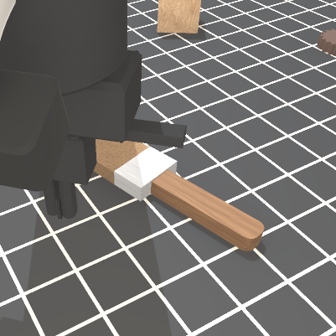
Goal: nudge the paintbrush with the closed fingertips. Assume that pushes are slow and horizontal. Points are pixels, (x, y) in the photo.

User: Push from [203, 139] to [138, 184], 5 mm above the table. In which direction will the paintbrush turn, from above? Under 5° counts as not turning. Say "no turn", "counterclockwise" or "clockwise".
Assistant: counterclockwise
